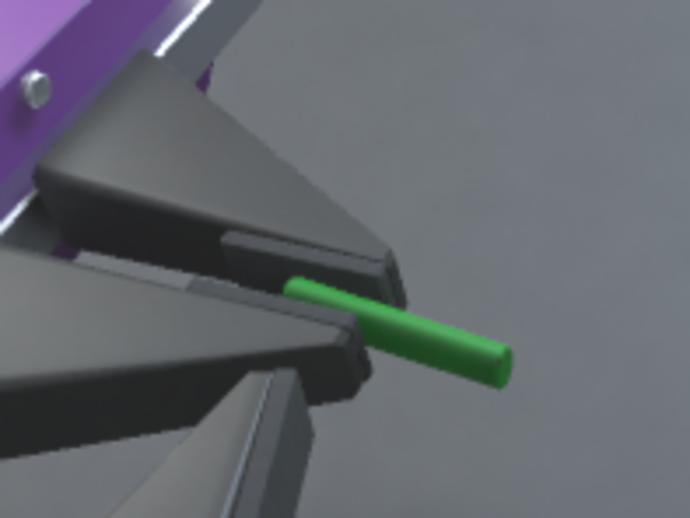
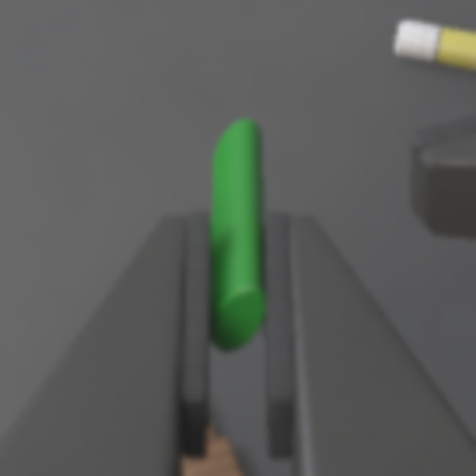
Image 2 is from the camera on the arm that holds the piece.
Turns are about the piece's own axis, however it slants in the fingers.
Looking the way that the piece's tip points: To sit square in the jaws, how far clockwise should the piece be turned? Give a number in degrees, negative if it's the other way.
-19

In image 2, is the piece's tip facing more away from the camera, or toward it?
away
